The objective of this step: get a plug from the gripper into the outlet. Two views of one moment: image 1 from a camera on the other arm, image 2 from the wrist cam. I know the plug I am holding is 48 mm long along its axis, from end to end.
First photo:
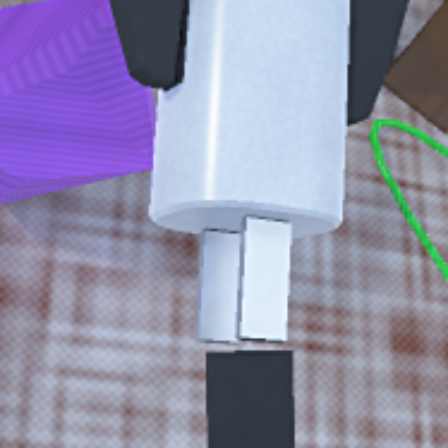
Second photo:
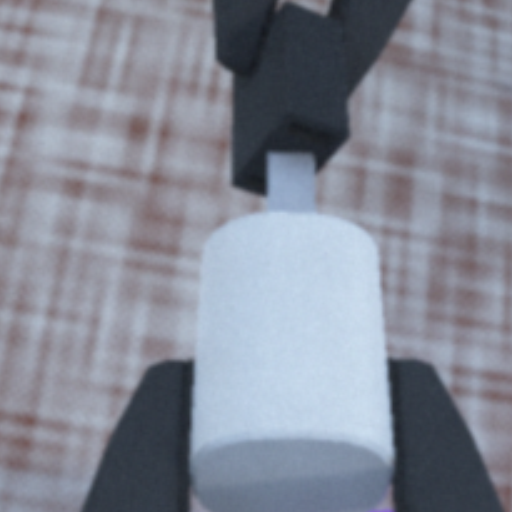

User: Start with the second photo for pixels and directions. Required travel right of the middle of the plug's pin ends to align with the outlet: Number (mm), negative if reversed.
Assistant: 0.1

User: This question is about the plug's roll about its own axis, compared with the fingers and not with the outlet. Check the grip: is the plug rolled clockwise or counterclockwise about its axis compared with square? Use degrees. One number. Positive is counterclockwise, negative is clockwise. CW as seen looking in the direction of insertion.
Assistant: -3

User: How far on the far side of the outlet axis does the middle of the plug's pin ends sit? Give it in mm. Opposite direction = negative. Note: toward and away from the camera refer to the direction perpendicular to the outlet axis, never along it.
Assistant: 3.2

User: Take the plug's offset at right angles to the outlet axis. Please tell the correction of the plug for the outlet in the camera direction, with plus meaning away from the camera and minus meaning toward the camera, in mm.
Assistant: -3.2 mm

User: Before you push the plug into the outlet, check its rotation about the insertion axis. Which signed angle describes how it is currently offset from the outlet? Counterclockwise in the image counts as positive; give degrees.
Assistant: +27°

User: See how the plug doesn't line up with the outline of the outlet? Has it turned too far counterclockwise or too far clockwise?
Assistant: counterclockwise

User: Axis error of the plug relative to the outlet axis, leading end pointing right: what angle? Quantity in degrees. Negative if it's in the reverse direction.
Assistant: 1

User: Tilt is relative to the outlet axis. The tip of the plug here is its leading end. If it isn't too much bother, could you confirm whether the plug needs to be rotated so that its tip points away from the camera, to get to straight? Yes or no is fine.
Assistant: No
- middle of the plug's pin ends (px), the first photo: [238, 342]
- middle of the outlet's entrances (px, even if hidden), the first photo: [249, 357]
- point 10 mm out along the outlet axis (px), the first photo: [249, 280]
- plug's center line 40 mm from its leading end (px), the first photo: [254, 51]
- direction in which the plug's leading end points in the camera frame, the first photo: [-0.05, 1.00, -0.02]
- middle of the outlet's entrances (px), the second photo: [289, 160]
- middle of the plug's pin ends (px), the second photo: [289, 186]
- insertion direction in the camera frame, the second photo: [-0.05, -0.81, 0.59]
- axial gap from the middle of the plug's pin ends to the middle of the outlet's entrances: 2.2 mm
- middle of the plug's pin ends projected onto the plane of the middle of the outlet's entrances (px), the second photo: [288, 175]
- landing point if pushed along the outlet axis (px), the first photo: [238, 359]
